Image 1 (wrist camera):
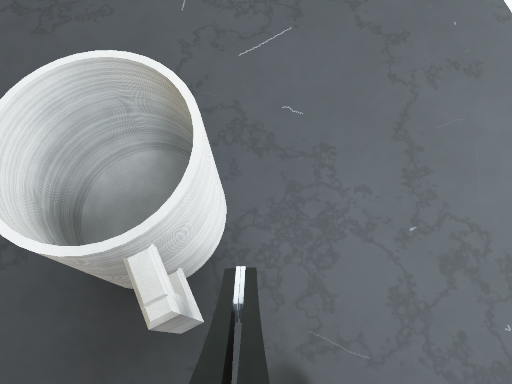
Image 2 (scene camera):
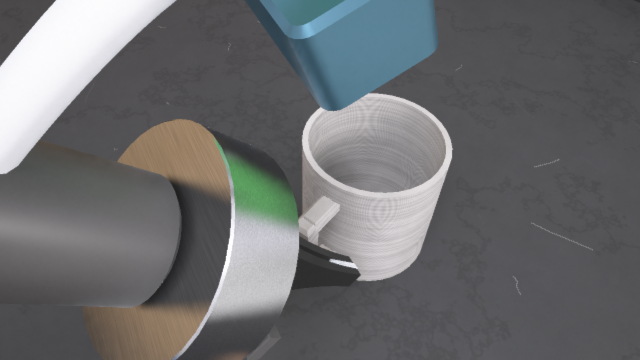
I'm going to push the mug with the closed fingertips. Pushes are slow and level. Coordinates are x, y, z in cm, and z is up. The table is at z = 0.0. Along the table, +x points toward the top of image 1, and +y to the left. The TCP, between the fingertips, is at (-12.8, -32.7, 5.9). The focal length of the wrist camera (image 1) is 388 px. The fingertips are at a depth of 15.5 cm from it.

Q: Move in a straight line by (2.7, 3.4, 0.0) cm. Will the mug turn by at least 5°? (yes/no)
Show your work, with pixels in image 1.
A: The push goes from (241, 276) to (161, 212).
In image 1, it goes mostly left.
The center of mass is at (135, 201). Projected to the push's height, it's at (119, 183).
The push's line passes through the center of mass.
Pushing left, through the center of mass, slides it with almost no turn.
Answer: no
